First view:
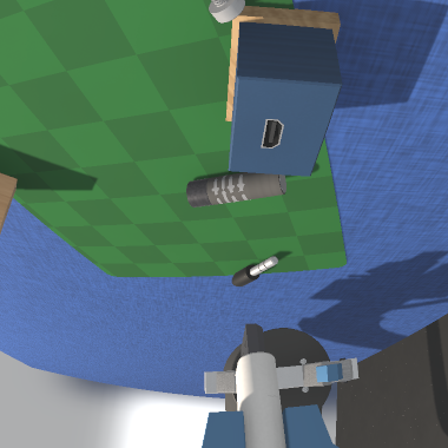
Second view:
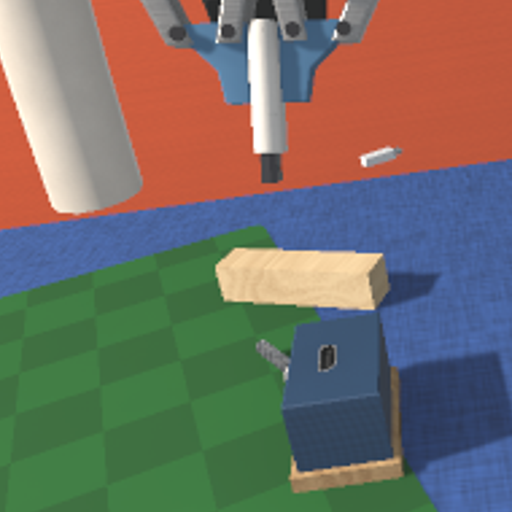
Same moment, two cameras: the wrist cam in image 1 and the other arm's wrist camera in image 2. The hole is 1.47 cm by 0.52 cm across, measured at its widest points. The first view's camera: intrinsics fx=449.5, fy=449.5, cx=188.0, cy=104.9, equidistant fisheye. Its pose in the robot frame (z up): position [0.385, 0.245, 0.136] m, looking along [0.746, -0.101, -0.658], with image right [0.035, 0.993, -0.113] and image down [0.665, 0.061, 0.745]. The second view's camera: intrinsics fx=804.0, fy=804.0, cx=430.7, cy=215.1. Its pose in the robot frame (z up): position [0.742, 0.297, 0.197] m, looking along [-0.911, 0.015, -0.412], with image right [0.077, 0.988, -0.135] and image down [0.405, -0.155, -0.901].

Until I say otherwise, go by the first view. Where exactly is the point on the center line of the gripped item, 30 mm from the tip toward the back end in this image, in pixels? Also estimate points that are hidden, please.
[261, 441]
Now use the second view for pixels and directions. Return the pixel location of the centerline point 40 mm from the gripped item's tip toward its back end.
[265, 51]
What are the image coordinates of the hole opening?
[327, 357]
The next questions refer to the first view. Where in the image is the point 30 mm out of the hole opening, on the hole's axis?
[272, 213]
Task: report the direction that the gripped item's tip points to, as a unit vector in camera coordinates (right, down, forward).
[0.00, -0.52, 0.86]
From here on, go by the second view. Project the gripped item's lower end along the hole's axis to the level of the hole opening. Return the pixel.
[315, 360]
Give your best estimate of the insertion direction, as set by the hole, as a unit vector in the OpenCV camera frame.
[0.14, 0.90, 0.41]
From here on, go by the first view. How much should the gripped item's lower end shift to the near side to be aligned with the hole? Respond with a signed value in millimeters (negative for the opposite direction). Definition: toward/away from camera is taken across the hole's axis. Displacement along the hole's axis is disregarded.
0.6
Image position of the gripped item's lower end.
[251, 336]
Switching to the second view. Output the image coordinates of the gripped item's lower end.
[273, 181]
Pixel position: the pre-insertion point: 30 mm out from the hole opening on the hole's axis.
[310, 282]
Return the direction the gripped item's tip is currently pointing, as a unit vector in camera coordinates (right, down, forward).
[0.03, 0.99, 0.12]
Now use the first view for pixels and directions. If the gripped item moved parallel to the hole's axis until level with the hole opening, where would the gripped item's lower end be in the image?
[259, 135]
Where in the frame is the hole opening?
[272, 134]
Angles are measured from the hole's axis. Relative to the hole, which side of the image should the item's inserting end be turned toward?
Right
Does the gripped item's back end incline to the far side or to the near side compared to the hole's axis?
Near side
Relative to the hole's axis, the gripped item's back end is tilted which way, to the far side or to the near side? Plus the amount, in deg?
Near side, 17°
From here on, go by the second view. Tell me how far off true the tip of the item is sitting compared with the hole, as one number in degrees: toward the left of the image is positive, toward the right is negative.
10°
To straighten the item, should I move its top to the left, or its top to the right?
Top to the left
